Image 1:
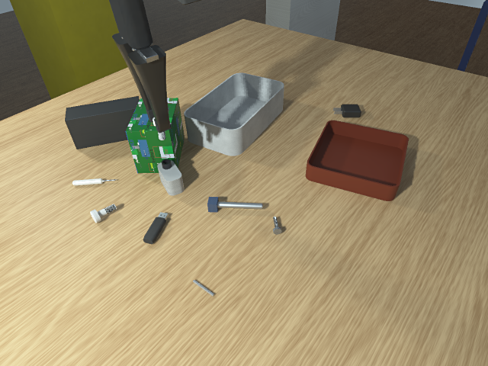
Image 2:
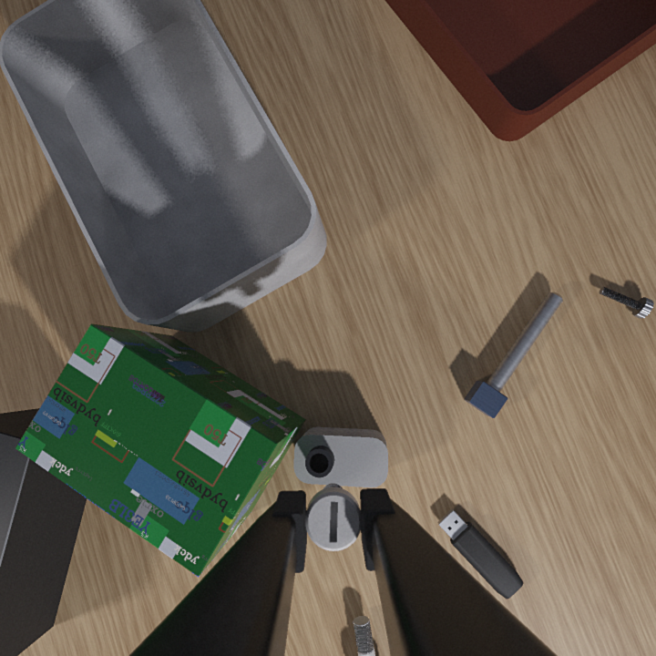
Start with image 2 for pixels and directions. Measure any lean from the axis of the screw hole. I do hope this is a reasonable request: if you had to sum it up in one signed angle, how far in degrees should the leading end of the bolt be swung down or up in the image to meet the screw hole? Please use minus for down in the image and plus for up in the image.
+2°
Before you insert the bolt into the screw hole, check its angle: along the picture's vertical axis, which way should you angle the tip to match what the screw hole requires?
Up
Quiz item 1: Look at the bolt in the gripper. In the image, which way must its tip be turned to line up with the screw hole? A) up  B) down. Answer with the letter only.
A
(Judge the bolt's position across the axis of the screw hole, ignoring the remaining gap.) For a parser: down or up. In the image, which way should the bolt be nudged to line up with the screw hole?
up
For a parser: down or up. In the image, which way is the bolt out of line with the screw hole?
down
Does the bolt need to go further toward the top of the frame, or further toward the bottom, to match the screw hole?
Further toward the top
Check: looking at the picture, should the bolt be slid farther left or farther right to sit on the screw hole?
Farther left
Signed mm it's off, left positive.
-12 mm
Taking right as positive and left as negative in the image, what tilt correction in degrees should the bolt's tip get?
5°
